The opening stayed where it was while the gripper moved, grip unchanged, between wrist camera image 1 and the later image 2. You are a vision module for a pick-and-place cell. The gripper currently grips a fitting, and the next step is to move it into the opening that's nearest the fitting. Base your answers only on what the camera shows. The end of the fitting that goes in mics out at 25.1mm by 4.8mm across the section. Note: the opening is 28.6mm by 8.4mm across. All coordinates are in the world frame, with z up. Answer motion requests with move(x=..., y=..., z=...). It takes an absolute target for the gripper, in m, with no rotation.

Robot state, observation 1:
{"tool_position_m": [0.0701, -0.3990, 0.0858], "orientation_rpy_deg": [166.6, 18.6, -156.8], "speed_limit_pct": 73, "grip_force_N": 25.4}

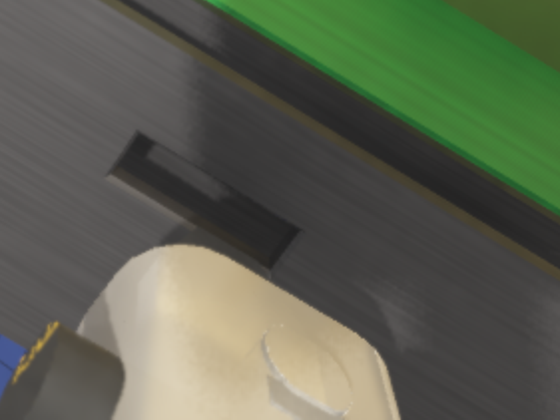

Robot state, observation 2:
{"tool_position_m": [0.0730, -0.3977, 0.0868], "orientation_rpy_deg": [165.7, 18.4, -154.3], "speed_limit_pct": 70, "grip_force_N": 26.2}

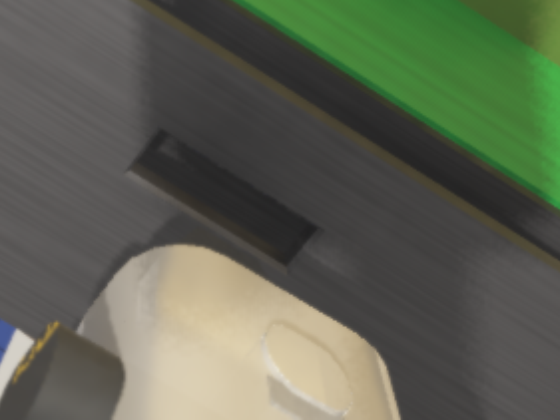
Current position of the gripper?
[0.0730, -0.3977, 0.0868]
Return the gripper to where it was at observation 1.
move(x=0.0701, y=-0.3990, z=0.0858)
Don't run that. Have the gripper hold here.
move(x=0.0730, y=-0.3977, z=0.0868)
